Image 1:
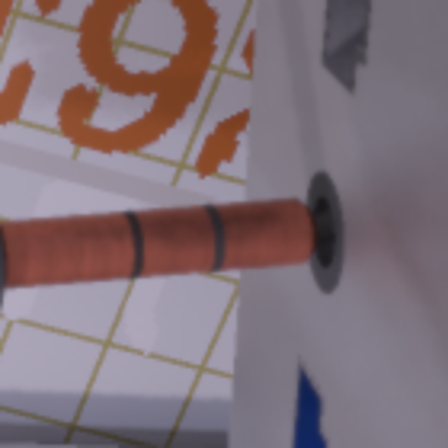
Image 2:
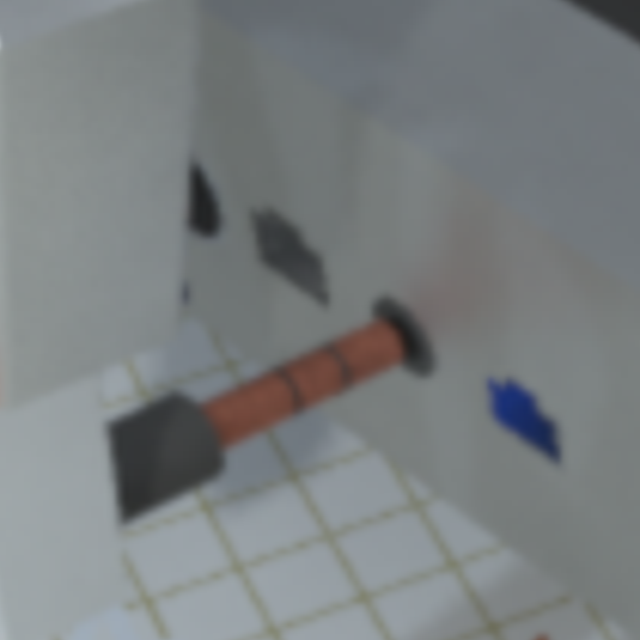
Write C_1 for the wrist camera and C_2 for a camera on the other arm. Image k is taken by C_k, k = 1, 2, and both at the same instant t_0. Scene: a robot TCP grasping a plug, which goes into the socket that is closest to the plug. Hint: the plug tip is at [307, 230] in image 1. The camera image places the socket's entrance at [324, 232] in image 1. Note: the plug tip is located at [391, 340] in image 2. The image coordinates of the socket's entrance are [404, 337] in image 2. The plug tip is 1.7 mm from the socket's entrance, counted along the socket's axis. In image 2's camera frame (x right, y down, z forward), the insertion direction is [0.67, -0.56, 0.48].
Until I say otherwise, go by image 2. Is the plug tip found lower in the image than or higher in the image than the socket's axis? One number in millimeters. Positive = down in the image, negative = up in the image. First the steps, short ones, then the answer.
Tip at [391, 340], socket at [404, 337]
Gap along the axis ≈ 1.7 mm
Pushed straight in, it lands at [401, 333]
Its miss has a component of 4.6 px up in the image
Scale that way ≈ 8.17 px/mm
Offset = 4.6 / 8.17 = 0.6 mm
=> -0.6
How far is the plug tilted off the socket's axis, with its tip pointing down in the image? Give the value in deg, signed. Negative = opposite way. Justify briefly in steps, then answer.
Tip at [391, 340]
30 mm back along its center line: [194, 435]
If it were straight, that would be at [201, 462]
The difference has a component of 26.5 px up in the image
At about 8.62 px/mm, that's 26.5 / 8.62 = 3.1 mm
Its back end leans asin(3.1 / 30) = 6° that way, so its tip points down in the image
=> 6
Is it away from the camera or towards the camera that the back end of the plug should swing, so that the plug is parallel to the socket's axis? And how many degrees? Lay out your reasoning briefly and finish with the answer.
If it were straight, the plug would be seen about 64° from end-on
It's seen about 60° from end-on
Its back end leans 64 - 60 = 4° towards the camera, so its tip points away from the camera
=> Away, 4 deg
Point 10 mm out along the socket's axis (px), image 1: [214, 237]
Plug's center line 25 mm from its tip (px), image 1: [42, 251]
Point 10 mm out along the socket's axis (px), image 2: [343, 377]
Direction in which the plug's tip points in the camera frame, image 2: [0.68, -0.47, 0.56]
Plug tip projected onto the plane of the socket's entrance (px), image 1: [325, 229]
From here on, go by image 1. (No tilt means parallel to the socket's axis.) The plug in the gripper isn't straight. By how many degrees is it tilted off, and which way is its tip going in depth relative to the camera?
7°, tip away from the camera
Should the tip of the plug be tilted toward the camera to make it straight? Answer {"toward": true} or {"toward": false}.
{"toward": true}
